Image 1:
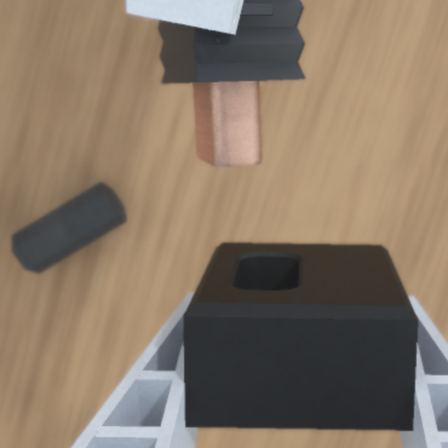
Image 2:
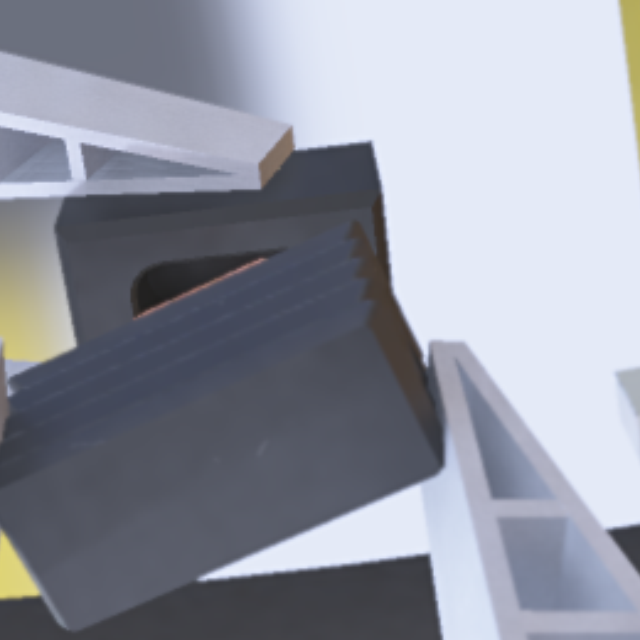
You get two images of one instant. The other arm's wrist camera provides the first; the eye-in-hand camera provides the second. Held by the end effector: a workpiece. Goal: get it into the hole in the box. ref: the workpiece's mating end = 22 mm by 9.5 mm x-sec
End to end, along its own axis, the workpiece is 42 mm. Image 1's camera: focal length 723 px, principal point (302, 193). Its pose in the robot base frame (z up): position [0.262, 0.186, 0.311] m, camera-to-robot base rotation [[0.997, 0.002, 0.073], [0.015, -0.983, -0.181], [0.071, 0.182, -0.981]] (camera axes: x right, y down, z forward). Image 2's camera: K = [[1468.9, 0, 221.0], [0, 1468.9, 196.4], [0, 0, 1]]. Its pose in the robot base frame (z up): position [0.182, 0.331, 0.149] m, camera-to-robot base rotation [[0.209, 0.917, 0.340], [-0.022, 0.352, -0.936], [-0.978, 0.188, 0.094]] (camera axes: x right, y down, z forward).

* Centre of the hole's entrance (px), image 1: (267, 269)
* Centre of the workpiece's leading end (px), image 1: (228, 160)
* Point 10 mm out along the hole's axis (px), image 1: (267, 220)
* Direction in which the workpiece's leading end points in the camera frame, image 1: [0.03, 0.99, 0.15]
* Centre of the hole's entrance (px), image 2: (227, 301)
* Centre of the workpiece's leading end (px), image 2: (215, 317)
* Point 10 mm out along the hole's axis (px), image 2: (225, 332)
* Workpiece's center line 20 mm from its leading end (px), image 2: (215, 387)
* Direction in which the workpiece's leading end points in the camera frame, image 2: [0.00, -0.31, 0.95]
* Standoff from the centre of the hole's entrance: 21.8 mm
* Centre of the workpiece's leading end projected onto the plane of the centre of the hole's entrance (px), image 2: (220, 249)
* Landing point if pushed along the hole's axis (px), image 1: (228, 268)
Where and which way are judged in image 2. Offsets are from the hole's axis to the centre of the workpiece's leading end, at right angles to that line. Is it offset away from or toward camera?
Toward
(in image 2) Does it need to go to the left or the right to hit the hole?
right
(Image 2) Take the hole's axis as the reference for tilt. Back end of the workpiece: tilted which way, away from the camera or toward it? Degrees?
Toward the camera, 3°
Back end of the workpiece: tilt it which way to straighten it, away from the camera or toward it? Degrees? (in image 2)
Away from the camera, 3°
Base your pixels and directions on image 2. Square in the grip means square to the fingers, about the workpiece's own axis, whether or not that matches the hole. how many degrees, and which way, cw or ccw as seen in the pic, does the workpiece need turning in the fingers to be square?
27° cw
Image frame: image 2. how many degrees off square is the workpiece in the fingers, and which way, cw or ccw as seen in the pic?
27° ccw
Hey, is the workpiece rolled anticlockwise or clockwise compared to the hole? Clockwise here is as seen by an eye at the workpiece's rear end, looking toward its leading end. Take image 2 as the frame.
Anticlockwise
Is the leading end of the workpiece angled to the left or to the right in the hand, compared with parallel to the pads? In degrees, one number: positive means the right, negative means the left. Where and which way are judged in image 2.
0
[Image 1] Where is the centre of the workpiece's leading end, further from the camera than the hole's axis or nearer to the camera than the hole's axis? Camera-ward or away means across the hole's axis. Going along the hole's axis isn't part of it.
Further
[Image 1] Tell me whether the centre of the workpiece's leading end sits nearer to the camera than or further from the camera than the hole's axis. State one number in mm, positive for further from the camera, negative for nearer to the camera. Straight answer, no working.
0.8
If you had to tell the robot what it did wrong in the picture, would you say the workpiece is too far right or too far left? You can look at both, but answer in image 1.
I'd say it's too far left.
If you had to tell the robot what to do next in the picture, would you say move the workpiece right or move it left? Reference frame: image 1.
I'd say move it right.
